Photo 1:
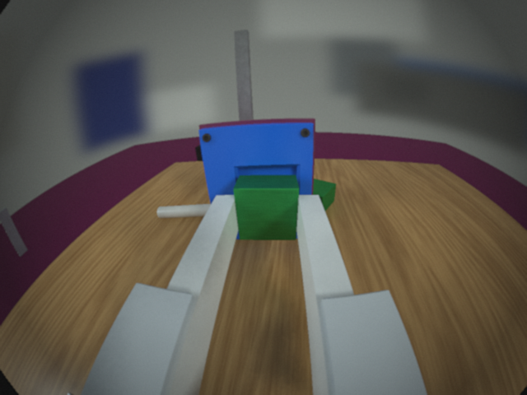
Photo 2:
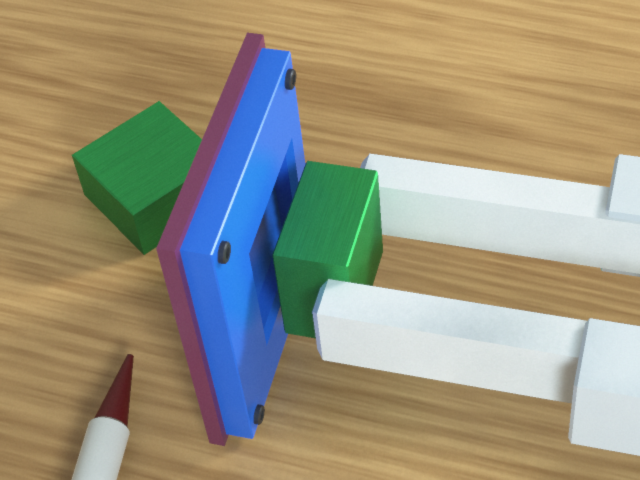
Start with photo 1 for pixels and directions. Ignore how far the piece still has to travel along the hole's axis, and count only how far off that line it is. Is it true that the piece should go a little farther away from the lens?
No

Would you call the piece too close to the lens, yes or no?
No
